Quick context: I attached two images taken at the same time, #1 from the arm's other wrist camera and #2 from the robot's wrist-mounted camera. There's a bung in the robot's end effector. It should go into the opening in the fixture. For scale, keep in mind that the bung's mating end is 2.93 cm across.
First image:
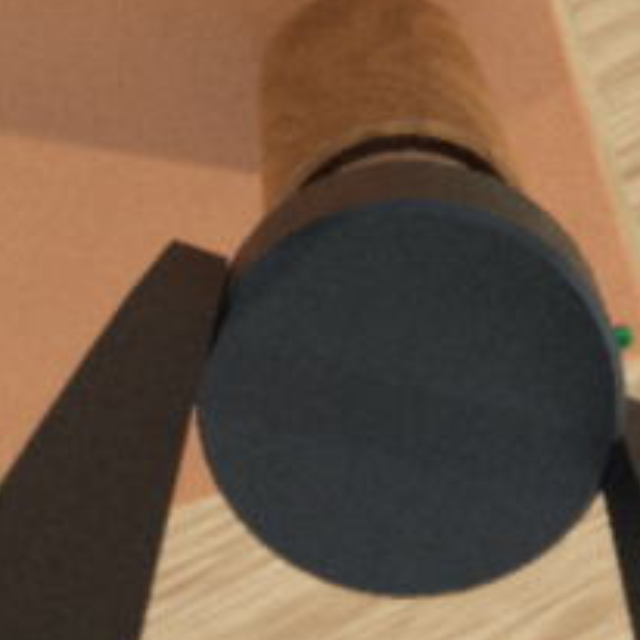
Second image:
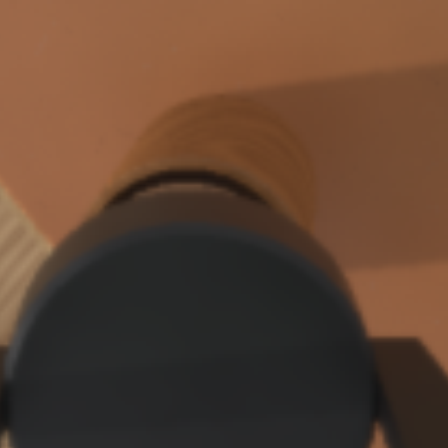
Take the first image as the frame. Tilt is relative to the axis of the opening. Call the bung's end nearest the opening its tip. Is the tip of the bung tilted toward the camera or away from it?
away

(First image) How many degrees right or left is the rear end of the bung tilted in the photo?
4° left.
